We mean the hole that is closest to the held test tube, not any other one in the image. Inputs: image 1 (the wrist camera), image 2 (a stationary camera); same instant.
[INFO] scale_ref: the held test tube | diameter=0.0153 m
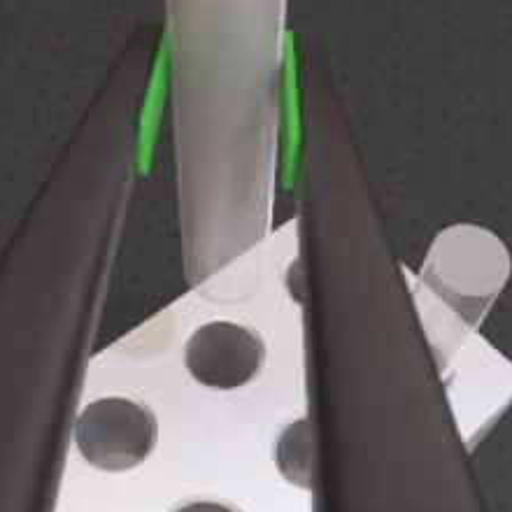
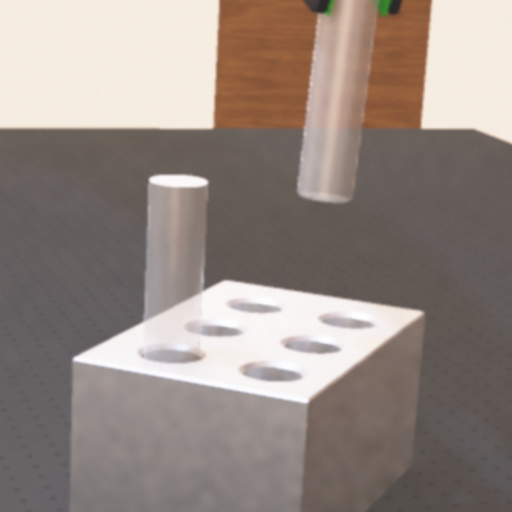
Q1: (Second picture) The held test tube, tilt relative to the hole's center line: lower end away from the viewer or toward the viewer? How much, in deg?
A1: toward, 2°
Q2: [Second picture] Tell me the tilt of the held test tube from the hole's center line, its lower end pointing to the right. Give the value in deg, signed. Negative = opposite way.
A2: -3
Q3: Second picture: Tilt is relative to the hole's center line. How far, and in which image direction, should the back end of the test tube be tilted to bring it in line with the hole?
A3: 3° to the left
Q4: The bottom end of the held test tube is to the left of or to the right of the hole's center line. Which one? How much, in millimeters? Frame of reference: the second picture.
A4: right, 0.3 mm
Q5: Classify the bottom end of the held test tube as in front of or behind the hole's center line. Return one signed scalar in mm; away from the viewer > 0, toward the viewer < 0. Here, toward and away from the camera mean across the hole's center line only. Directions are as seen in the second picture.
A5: 3.1
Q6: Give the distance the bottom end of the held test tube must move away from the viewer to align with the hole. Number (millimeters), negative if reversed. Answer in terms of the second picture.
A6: -3.1
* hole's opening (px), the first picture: (222, 351)
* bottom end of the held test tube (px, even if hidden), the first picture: (226, 268)
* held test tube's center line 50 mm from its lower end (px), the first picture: (225, 91)
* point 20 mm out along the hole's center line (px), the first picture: (228, 310)
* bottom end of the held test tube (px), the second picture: (324, 197)
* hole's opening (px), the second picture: (313, 344)
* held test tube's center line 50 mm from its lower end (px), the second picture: (347, 12)
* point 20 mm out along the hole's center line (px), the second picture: (318, 275)
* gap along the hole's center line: 41.6 mm
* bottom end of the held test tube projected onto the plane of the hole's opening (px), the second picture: (314, 341)
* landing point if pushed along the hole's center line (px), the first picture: (214, 361)
